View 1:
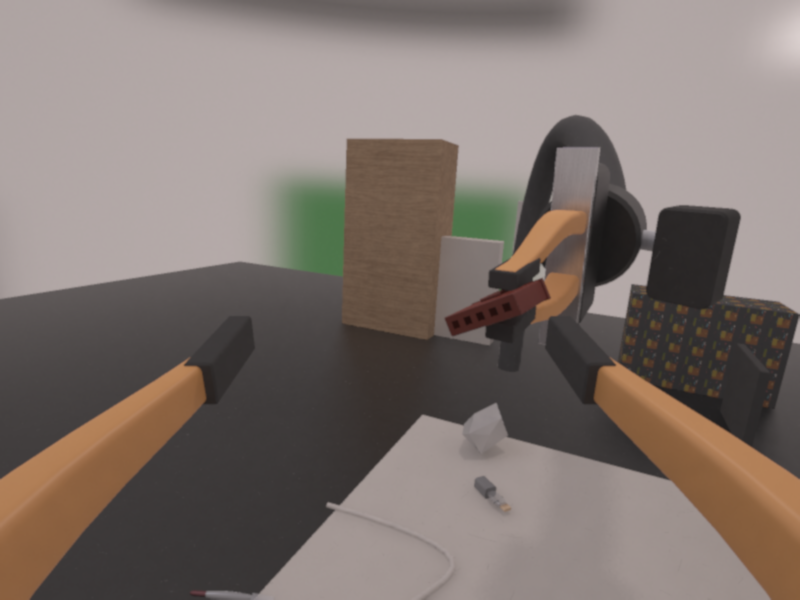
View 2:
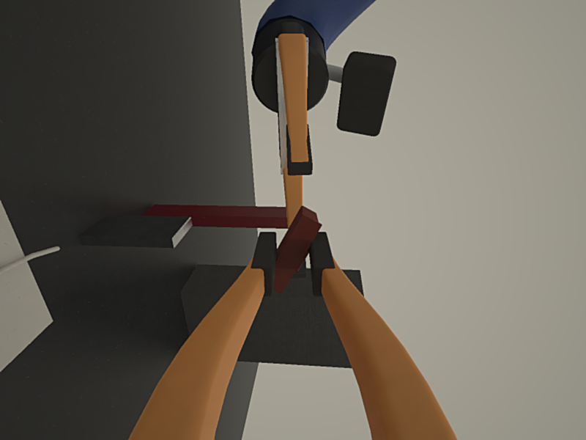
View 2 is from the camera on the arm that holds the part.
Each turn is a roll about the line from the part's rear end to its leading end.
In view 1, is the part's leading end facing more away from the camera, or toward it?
toward
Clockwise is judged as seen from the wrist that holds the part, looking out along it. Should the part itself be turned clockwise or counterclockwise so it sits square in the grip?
counterclockwise
